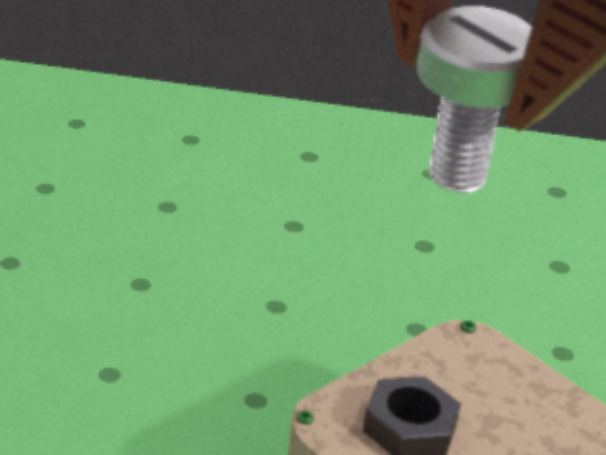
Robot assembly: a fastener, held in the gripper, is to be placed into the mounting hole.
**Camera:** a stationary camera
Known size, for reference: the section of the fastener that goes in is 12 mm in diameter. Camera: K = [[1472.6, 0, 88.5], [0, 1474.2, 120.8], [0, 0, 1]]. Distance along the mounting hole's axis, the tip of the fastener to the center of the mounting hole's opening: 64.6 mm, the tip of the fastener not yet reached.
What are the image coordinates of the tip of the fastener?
(457, 176)

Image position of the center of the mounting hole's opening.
(413, 405)

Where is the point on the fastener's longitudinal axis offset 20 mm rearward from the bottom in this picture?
(471, 97)

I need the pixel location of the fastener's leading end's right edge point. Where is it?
(485, 181)

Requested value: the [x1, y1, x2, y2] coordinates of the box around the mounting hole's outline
[386, 386, 441, 424]

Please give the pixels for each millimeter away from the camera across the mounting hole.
2.9

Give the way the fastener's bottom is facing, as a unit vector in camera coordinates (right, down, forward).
[0.01, 0.81, 0.58]

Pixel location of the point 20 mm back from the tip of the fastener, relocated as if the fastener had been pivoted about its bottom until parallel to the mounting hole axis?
(471, 94)

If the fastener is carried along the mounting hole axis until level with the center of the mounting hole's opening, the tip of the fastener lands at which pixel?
(416, 406)
